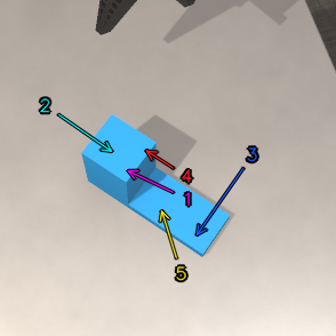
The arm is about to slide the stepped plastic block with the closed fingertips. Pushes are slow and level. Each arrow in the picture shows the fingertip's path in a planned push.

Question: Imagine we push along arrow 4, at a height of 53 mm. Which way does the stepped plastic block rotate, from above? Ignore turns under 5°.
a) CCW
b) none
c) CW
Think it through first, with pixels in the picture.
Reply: The push goes from (173, 168) to (146, 151).
In the picture, it goes mostly left.
The center of mass is at (132, 172). Projected to the push's height, it's at (132, 163).
The push's line passes above the center of mass.
Pushing left, above the center of mass, turns it counterclockwise.
Answer: a
